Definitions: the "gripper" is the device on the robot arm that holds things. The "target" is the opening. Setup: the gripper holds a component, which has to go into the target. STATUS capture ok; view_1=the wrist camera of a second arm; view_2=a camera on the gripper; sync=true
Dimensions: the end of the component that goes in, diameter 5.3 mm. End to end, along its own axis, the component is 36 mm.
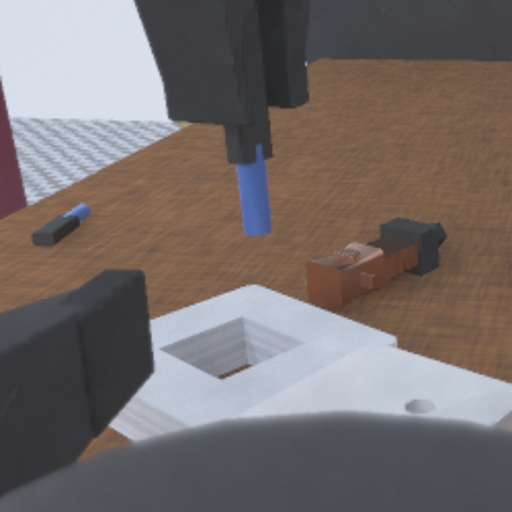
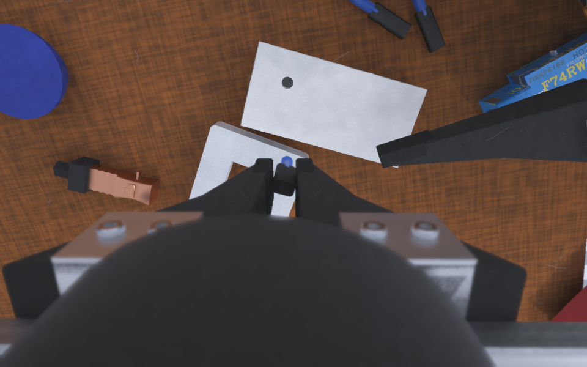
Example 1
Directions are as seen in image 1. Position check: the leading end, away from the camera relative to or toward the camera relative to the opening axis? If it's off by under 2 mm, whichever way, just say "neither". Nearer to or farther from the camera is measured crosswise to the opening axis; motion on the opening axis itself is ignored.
away
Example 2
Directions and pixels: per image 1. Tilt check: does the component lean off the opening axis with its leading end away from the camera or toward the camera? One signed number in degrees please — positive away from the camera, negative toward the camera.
0.0
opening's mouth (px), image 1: [419, 406]
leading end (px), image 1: [258, 231]
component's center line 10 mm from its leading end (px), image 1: [252, 180]
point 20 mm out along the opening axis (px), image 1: [417, 312]
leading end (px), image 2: [286, 161]
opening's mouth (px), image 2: [287, 82]
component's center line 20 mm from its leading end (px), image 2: [285, 174]
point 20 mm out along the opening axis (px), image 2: [285, 85]
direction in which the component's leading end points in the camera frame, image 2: [0.02, -0.32, 0.95]
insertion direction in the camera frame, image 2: [0.02, -0.32, 0.95]
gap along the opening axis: 32.7 mm
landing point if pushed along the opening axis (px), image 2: [289, 145]
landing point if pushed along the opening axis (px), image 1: [273, 383]
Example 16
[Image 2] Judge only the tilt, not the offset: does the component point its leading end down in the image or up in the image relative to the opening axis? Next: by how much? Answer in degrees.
0.0°
